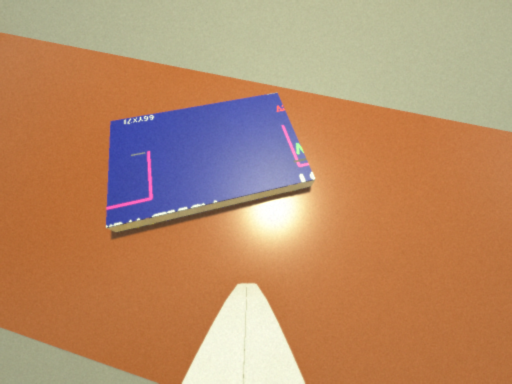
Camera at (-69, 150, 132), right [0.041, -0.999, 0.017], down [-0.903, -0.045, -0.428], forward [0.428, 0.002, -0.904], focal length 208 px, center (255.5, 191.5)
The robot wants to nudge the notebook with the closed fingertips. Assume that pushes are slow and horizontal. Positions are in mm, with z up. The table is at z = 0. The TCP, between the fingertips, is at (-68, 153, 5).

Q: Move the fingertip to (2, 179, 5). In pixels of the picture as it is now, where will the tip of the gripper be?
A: (215, 175)

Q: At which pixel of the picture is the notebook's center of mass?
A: (208, 153)

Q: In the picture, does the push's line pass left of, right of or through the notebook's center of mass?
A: Through it

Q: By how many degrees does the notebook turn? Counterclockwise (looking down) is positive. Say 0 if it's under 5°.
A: 0
